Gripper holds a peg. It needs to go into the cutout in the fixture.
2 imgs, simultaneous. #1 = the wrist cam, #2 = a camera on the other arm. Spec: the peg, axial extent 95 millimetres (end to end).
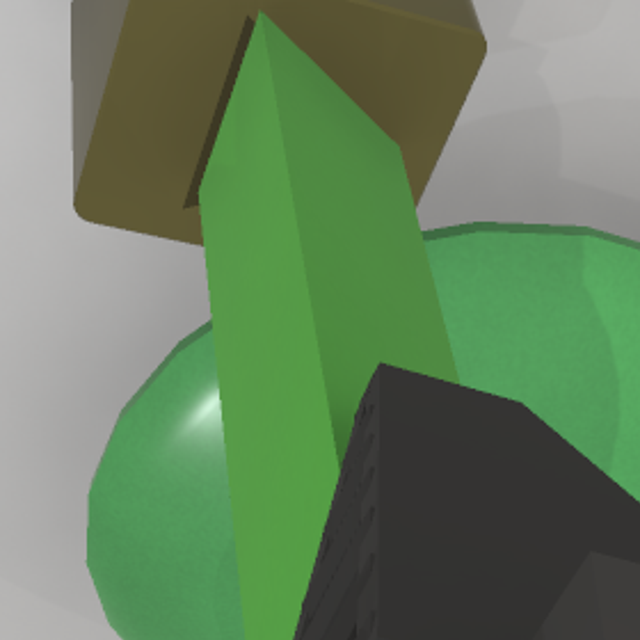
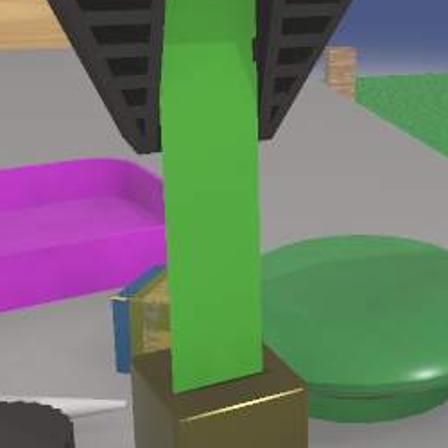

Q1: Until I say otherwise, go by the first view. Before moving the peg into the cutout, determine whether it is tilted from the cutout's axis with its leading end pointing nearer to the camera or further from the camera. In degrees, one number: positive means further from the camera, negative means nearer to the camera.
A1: 0

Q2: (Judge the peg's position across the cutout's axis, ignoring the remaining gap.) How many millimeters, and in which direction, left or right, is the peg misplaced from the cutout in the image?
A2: 1 mm, right

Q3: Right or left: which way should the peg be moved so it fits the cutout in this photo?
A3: left

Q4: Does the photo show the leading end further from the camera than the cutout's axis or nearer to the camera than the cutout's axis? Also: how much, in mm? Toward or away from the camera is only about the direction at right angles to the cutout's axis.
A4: nearer, 1 mm
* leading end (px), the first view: (286, 119)
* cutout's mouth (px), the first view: (276, 131)
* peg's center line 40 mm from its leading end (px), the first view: (332, 376)
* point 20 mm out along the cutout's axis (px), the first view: (295, 249)
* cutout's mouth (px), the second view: (217, 371)
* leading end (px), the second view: (209, 371)
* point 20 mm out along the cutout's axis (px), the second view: (214, 293)
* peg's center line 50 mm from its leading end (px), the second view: (202, 170)
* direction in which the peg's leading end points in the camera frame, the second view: [-0.03, 0.96, 0.28]
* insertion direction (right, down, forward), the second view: [-0.03, 0.96, 0.28]
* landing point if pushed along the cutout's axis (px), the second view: (209, 371)
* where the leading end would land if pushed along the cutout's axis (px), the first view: (286, 118)

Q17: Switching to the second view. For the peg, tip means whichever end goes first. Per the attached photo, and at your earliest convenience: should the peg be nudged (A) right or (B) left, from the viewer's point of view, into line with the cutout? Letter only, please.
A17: A

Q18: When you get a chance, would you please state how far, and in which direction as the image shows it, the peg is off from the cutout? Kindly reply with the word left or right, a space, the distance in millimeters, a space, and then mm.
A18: left 2 mm
